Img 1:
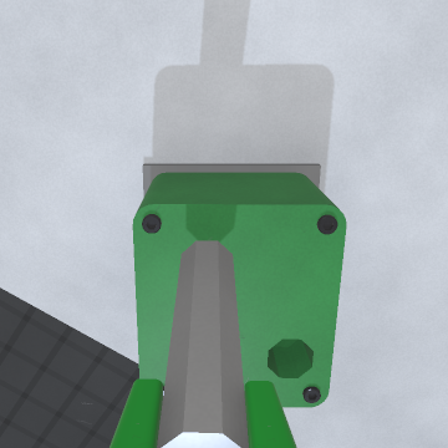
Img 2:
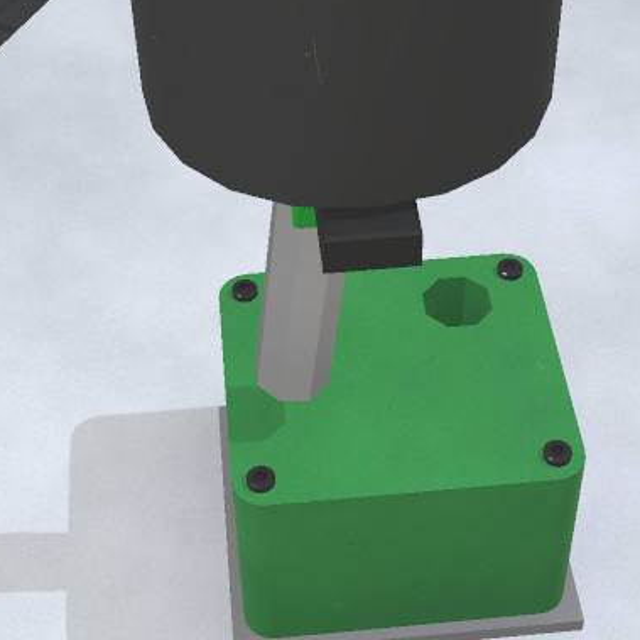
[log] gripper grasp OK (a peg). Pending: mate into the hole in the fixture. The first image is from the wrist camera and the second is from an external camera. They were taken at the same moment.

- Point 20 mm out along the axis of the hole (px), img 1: (302, 401)
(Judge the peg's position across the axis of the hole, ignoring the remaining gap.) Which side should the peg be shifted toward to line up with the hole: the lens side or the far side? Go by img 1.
the far side
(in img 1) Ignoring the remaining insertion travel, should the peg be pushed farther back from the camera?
Yes.
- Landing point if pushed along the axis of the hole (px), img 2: (293, 413)
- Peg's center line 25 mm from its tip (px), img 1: (205, 319)
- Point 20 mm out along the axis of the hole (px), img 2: (461, 231)
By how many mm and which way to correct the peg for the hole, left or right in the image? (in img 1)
18 mm right
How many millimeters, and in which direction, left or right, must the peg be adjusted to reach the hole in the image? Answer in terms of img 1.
18 mm, right
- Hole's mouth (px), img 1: (290, 359)
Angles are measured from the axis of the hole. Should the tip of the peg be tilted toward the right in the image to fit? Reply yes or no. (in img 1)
no
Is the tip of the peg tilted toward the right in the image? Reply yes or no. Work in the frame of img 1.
yes
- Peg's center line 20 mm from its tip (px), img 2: (301, 300)
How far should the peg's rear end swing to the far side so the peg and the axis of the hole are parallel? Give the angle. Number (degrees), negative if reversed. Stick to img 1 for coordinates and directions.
-6.4
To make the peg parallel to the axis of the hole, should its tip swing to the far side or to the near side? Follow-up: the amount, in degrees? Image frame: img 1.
6.4° to the far side
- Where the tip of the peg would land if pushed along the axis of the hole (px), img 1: (206, 248)
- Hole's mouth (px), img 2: (457, 301)
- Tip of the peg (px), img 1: (206, 263)
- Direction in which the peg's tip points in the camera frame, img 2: [-0.10, 0.71, 0.69]
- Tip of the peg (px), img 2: (291, 373)
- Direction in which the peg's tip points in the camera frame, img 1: [0.05, -0.43, 0.90]
